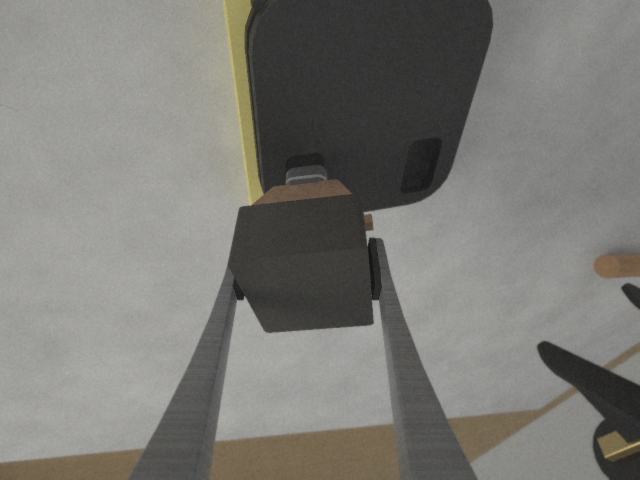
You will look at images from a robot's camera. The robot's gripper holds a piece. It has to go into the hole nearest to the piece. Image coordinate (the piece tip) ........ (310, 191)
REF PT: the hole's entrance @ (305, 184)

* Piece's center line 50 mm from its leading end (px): (308, 286)
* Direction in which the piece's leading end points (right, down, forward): [0.00, -0.75, 0.66]
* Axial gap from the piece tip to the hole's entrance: 9.5 mm
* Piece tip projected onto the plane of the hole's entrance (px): (305, 180)
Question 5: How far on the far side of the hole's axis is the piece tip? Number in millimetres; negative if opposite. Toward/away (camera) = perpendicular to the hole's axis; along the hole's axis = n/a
-2.0
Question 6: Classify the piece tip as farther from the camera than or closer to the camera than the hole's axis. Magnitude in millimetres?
Closer, 2.0 mm
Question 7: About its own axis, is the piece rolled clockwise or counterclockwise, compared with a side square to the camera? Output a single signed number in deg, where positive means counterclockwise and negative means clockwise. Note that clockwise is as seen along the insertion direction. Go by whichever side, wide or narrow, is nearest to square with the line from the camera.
10
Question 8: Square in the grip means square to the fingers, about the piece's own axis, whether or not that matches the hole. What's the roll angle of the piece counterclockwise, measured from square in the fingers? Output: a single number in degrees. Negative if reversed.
9
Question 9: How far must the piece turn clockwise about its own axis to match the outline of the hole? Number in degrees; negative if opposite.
11
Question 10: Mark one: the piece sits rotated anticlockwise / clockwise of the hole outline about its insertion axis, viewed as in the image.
anticlockwise
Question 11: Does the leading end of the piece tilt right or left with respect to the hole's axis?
Right
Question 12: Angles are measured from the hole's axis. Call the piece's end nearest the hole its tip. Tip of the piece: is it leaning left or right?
Right.
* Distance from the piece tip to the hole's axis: 2.2 mm
